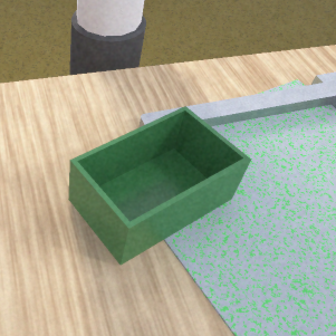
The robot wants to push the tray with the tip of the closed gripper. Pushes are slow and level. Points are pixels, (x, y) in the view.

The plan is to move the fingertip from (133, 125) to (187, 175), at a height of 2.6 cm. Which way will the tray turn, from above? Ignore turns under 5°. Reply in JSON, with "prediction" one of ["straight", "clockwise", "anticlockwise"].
{"prediction": "clockwise"}
